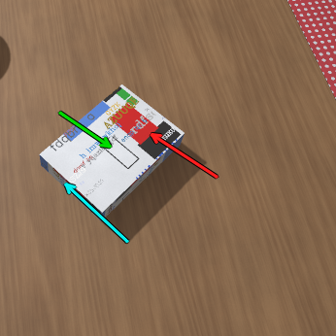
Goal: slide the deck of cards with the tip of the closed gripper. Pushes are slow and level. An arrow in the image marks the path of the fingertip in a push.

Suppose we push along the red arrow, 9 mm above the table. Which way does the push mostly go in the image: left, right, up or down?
left

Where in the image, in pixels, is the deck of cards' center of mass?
(112, 149)

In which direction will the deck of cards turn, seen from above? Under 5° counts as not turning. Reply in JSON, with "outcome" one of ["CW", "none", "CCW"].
{"outcome": "CCW"}
